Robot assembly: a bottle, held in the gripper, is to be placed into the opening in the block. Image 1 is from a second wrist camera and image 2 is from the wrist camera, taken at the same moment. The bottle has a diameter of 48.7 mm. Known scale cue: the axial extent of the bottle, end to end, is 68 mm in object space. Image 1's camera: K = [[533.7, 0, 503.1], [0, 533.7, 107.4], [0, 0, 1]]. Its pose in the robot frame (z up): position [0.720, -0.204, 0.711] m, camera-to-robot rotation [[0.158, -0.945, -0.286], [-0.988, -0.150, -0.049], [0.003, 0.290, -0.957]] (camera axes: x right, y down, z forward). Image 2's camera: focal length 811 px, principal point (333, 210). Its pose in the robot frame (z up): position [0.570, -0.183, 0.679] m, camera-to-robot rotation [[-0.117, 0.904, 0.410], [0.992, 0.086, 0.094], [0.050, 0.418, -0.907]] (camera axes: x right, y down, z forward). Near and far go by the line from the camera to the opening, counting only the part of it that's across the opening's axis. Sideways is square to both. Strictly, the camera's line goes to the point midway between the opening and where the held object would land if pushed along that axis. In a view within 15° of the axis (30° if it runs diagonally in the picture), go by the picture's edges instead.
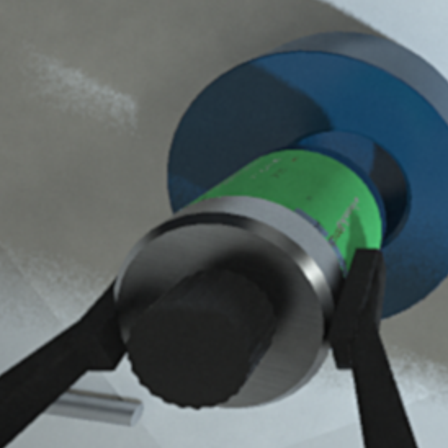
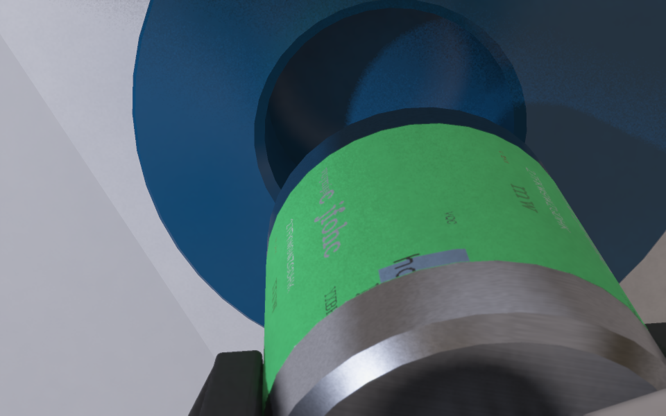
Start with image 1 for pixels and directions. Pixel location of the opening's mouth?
(340, 195)

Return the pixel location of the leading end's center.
(310, 216)

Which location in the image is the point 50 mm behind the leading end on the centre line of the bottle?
(233, 305)

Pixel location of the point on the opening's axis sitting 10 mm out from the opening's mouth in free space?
(331, 208)

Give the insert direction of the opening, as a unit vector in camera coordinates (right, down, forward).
[0.00, -0.29, 0.96]

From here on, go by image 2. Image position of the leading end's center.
(412, 237)

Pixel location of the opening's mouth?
(391, 137)

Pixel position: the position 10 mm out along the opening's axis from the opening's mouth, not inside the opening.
(397, 156)

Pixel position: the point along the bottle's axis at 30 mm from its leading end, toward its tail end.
(443, 352)

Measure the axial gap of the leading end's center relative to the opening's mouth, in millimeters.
29 mm

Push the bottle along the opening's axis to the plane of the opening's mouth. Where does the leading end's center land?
(392, 172)

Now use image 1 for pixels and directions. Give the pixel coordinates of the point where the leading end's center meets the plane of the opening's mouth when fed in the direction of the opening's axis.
(337, 178)

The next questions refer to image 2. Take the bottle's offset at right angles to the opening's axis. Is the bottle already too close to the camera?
No

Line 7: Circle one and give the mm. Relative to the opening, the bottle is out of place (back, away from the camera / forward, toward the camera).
Back, away from the camera, 7 mm

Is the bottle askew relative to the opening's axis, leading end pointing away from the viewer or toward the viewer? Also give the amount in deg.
Toward, 5 degrees

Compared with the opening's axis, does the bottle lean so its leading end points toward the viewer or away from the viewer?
Toward

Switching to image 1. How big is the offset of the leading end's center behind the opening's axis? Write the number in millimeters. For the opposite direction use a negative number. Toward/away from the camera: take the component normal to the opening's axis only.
-6

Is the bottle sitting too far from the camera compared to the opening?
No

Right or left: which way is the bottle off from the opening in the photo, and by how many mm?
Left, 4 mm
